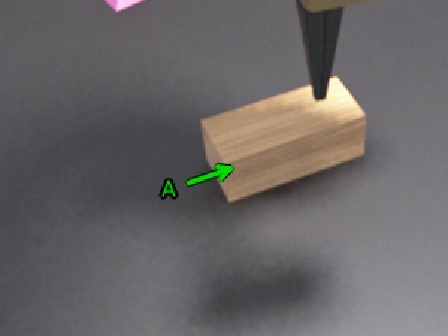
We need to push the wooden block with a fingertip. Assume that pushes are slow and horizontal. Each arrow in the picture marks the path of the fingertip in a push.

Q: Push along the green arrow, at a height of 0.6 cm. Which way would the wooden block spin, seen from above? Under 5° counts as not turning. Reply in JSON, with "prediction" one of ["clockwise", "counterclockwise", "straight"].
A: {"prediction": "straight"}

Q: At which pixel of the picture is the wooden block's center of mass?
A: (284, 138)

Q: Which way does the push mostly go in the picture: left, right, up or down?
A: right

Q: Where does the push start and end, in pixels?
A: From (188, 182) to (230, 168)
